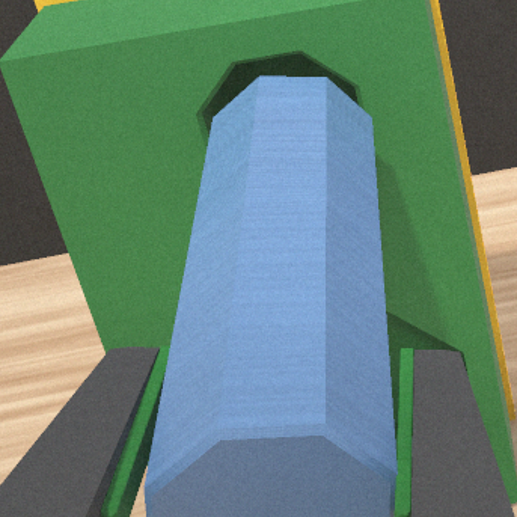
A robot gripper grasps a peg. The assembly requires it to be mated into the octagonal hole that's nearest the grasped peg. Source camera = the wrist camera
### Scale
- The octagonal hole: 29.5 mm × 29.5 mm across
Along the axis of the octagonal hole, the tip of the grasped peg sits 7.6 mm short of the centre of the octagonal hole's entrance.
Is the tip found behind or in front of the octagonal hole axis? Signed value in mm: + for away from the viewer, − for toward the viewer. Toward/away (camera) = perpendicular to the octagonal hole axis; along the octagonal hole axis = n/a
-1.3

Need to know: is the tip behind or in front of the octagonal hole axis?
in front

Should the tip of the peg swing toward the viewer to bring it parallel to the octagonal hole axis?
no

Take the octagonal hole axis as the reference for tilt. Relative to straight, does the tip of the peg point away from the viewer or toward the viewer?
toward

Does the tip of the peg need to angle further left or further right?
Further right

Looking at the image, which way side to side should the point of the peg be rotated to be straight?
Right
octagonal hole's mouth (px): x=285, y=130
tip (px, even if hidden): x=294, y=143
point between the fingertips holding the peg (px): x=289, y=361
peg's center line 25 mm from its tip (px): x=290, y=214
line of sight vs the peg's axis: 29 degrees
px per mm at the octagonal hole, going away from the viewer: 4.7
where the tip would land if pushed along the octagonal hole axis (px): x=297, y=126
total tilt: 4 degrees
